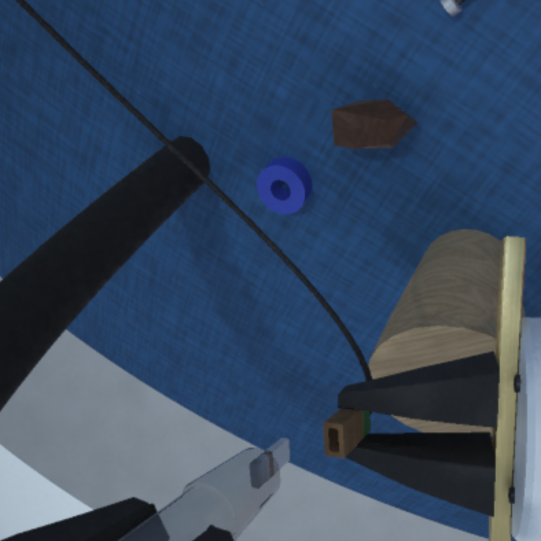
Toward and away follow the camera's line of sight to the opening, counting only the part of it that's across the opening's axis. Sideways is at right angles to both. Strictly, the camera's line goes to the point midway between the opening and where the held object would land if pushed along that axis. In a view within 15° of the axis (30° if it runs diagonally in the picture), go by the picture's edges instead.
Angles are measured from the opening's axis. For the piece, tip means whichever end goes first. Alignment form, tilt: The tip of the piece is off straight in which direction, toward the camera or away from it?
The tip is off straight by 2° away from the camera.
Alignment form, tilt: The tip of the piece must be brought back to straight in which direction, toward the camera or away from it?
The tip must be brought back 2° toward the camera.
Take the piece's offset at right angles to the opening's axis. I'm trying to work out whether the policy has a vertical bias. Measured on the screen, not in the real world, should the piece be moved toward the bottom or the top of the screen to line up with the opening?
Bottom
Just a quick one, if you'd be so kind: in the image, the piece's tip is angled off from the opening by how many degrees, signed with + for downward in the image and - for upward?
-2°
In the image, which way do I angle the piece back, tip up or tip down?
Tip down
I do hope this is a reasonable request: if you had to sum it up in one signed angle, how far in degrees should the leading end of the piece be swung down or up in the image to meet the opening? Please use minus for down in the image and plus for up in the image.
-2°
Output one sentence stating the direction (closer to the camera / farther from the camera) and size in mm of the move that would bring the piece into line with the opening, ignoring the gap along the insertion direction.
Move it 7 mm closer to the camera.
